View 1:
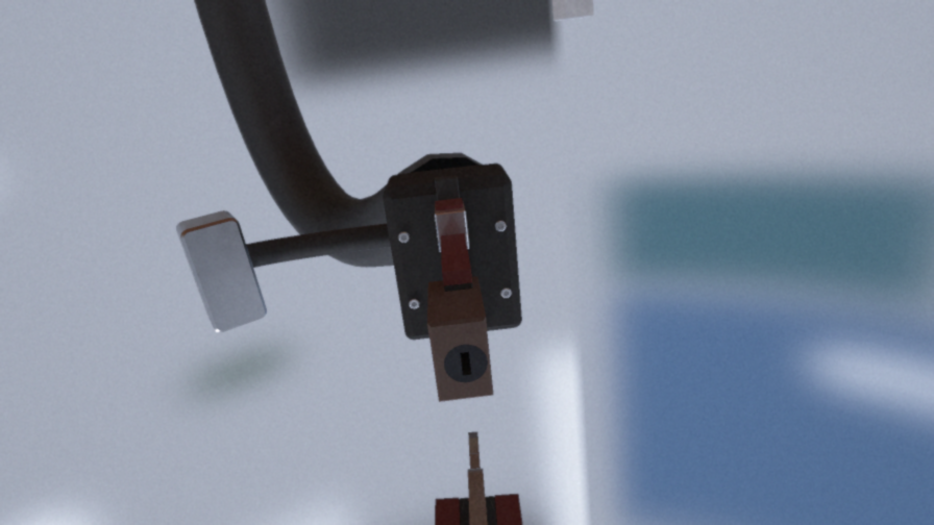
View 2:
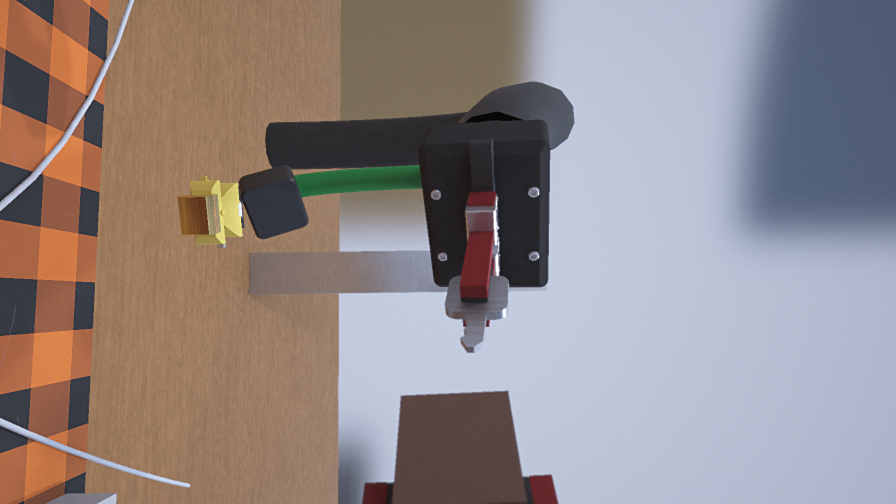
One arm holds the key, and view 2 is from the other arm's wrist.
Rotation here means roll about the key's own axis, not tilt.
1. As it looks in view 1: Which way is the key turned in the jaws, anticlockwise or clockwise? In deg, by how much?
0°
